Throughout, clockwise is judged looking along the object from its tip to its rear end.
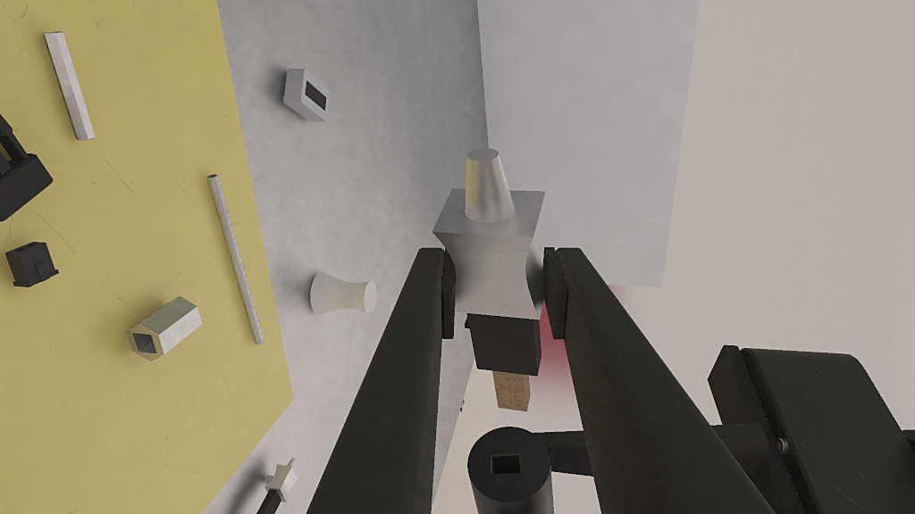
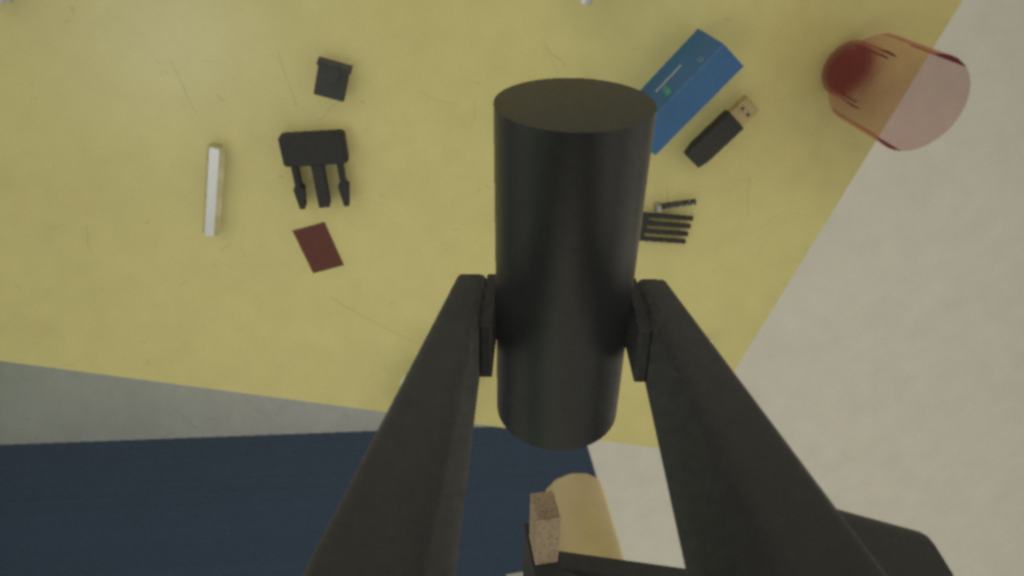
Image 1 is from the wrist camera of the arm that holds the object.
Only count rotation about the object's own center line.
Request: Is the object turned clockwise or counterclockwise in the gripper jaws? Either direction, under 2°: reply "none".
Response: counterclockwise
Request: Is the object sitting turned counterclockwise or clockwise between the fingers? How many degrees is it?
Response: 14.0° counterclockwise
